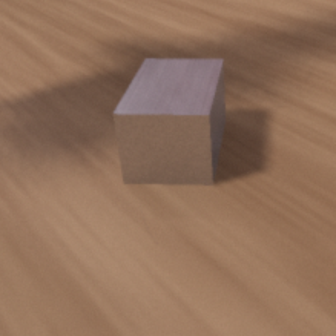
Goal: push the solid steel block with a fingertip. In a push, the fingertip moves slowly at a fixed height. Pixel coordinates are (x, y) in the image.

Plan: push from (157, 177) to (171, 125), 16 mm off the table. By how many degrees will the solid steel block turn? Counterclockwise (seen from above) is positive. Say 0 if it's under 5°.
0
